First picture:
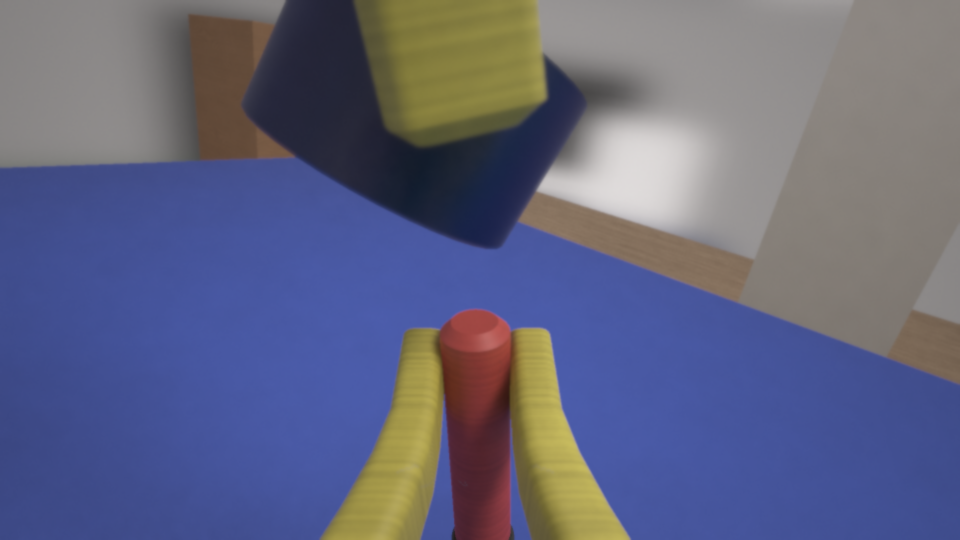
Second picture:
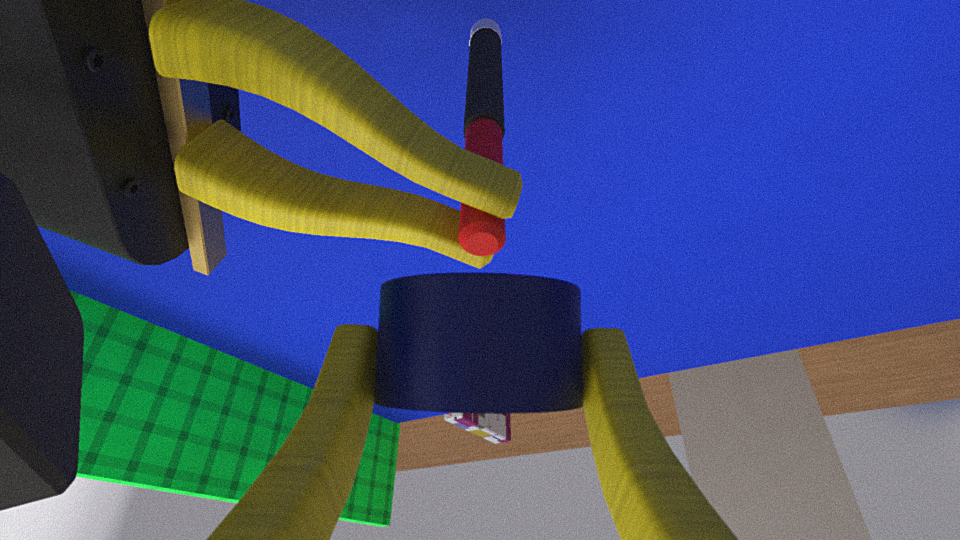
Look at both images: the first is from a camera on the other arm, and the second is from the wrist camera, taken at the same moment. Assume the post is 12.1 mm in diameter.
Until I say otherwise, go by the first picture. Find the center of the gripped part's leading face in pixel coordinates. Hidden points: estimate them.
(383, 176)

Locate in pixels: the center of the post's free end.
(474, 321)

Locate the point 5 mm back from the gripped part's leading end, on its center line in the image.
(400, 144)

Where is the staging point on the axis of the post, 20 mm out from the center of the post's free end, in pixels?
(470, 208)

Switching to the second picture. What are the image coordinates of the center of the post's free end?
(482, 244)

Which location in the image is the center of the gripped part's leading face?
(480, 289)

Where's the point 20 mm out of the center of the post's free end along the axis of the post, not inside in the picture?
(480, 305)

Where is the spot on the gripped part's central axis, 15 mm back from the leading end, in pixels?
(479, 367)

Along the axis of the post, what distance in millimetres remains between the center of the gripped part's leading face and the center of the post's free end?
26.3 mm

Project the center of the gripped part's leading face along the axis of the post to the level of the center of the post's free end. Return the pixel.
(482, 205)

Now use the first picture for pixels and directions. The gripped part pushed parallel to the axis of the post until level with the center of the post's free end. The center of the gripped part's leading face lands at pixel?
(402, 335)

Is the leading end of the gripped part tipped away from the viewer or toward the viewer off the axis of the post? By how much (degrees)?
6.8° toward

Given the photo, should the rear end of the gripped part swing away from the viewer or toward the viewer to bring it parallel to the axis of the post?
Toward

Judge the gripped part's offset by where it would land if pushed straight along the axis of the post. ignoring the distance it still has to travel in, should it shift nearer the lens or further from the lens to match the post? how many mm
further from the lens, 2.3 mm

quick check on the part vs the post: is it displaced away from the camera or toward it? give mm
toward the camera, 2.3 mm

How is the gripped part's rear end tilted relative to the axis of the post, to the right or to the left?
Right

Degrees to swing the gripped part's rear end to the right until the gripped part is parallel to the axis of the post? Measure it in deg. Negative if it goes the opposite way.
-33.2

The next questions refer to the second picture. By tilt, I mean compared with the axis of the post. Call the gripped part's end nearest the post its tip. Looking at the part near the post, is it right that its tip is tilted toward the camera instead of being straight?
Yes

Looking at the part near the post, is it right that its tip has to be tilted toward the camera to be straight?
No
